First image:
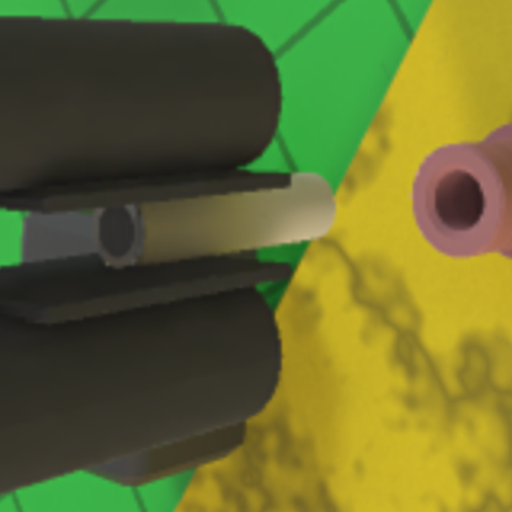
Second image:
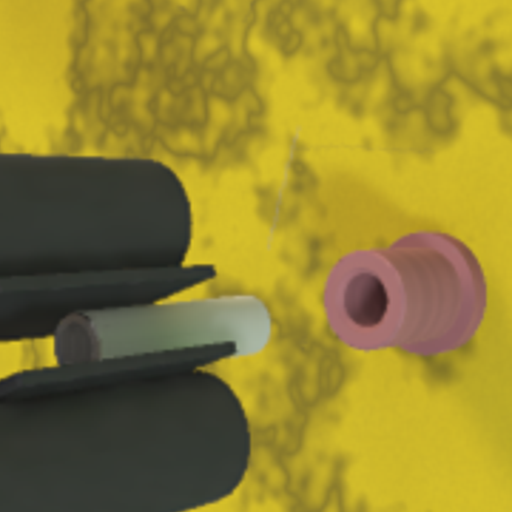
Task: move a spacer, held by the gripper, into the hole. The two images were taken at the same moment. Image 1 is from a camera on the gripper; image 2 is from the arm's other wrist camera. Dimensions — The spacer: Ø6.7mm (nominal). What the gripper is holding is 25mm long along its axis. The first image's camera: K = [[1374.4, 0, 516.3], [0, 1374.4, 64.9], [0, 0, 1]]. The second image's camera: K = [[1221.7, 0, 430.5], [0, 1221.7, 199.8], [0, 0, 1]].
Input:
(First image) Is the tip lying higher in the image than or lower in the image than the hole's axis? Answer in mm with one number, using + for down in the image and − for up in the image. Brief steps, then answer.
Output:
Tip at [310, 205], hole at [455, 201]
Gap along the axis ≈ 23.8 mm
Pushed straight in, it lands at [448, 187]
Its miss has a component of 13.9 px up in the image
Scale that way ≈ 8.73 px/mm
Offset = 13.9 / 8.73 = 1.6 mm
=> -1.6
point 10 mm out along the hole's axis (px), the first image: [401, 208]
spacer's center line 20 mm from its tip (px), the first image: [158, 225]
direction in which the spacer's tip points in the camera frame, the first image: [0.54, 0.00, 0.84]
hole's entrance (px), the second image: [362, 300]
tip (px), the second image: [247, 324]
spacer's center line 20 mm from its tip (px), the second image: [113, 342]
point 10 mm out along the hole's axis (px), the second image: [314, 306]
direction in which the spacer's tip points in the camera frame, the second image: [0.54, 0.00, 0.84]
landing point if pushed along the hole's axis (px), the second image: [370, 309]
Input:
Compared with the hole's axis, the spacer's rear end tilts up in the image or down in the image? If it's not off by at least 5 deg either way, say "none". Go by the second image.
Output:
none
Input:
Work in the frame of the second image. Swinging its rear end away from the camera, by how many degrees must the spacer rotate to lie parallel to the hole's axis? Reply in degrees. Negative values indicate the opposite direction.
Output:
0
